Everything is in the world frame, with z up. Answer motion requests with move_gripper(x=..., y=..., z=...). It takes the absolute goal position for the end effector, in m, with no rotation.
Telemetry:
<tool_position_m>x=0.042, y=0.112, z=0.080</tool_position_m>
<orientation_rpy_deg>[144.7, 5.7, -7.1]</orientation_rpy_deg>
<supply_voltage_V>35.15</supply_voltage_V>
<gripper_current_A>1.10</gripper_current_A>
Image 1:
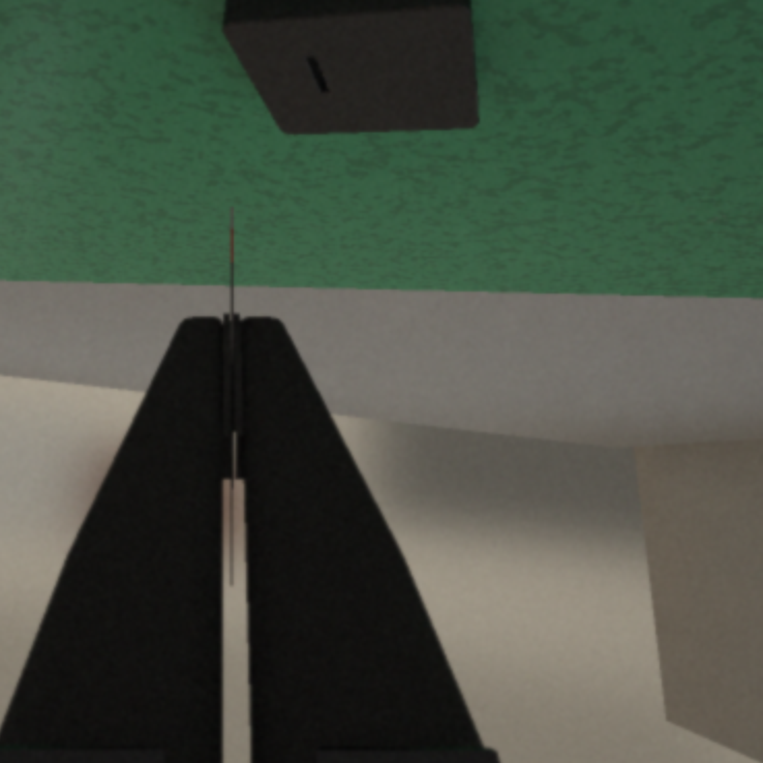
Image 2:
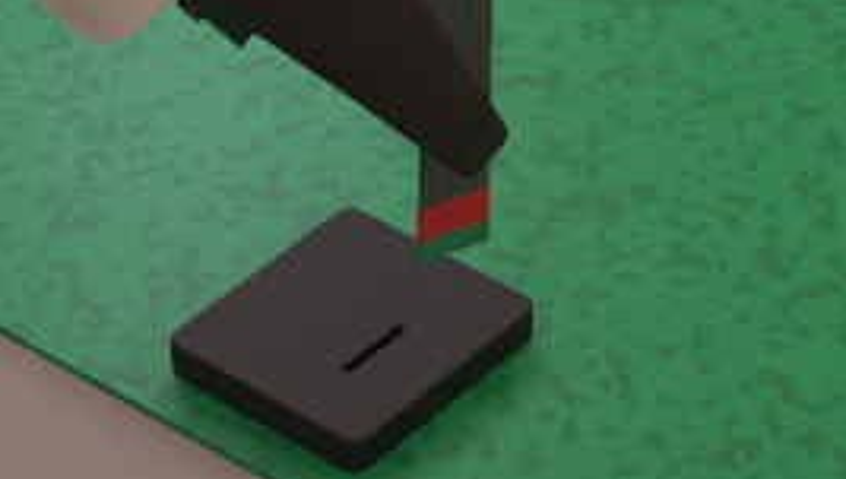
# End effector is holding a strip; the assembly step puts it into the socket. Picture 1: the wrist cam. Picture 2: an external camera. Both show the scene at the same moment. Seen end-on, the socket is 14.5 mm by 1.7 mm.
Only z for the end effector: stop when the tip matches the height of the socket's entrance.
move_gripper(x=0.042, y=0.112, z=0.053)
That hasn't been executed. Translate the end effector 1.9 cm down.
move_gripper(x=0.042, y=0.112, z=0.061)
